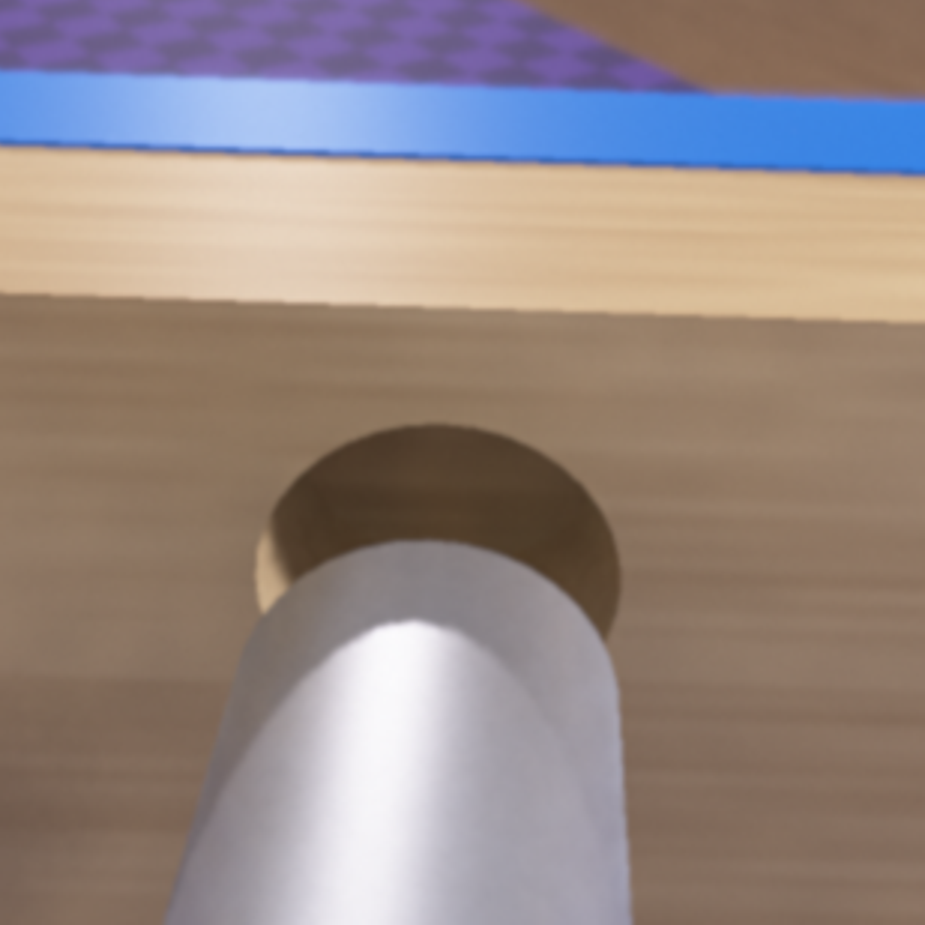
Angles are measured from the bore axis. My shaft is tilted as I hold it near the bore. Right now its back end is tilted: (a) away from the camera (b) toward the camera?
b
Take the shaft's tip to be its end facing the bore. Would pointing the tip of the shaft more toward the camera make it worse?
No
